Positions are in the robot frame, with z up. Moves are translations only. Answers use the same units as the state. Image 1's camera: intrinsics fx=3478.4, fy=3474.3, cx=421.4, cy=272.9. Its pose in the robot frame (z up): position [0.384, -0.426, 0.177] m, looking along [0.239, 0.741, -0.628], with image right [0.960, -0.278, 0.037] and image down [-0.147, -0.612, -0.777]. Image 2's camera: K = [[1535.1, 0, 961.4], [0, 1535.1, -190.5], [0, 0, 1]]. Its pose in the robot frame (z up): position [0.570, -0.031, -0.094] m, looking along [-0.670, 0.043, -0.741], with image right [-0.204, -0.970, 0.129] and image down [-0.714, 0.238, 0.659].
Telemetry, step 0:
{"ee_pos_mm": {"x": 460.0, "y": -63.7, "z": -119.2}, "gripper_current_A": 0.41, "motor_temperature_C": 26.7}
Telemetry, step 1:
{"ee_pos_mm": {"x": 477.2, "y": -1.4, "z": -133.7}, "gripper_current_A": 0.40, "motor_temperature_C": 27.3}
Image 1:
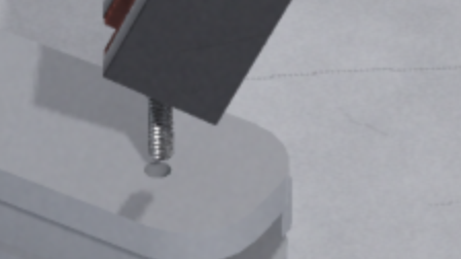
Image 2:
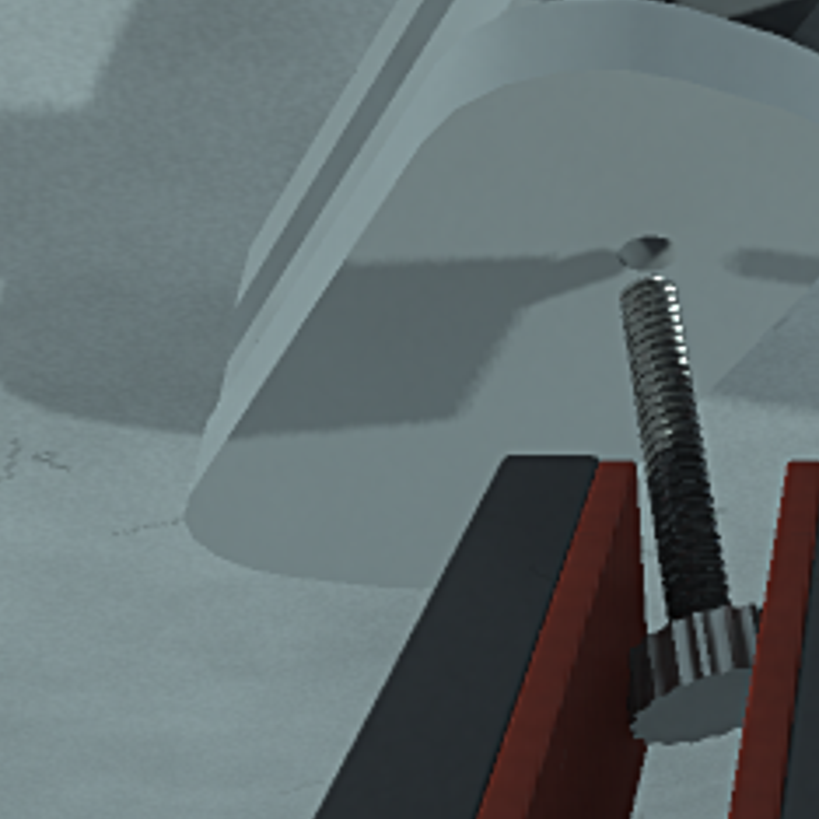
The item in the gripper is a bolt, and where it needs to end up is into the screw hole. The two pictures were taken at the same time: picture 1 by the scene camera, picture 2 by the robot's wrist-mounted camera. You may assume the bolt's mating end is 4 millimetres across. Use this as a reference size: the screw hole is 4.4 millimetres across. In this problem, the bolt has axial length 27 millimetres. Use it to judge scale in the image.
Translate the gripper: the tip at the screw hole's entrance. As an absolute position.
{"x": 476.6, "y": -1.2, "z": -137.0}

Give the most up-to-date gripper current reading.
0.40 A
